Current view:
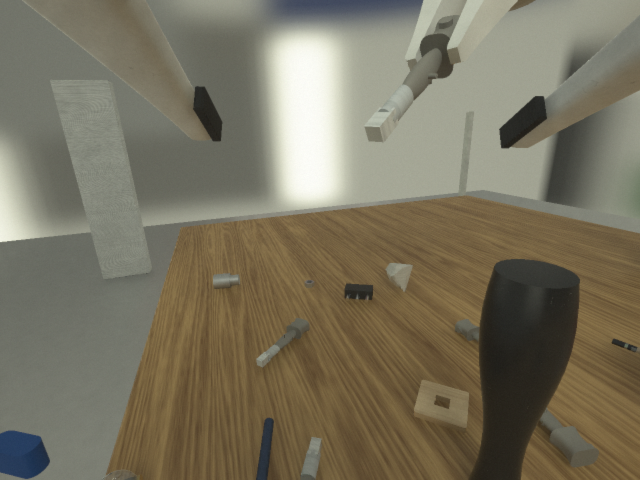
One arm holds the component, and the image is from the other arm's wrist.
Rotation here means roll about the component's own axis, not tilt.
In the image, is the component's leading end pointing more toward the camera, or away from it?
Toward
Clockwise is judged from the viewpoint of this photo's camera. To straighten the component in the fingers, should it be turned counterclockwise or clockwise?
Counterclockwise
